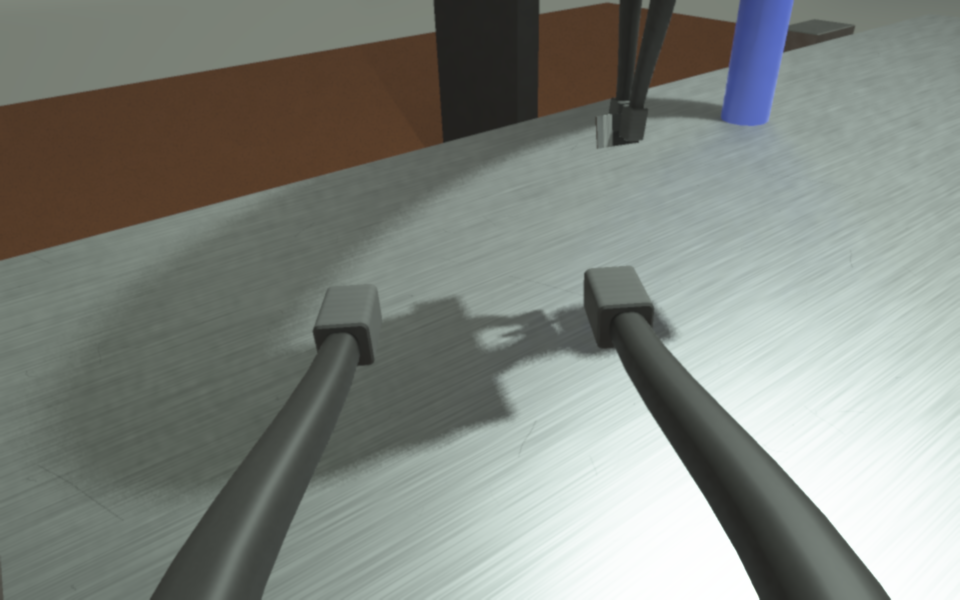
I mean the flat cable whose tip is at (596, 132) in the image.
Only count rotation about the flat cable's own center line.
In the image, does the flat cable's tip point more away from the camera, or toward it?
Toward
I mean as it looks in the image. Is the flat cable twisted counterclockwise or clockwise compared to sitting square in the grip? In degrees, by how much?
Counterclockwise, 15.4°
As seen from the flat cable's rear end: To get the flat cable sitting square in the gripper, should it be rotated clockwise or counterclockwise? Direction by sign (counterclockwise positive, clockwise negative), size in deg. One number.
+15.4
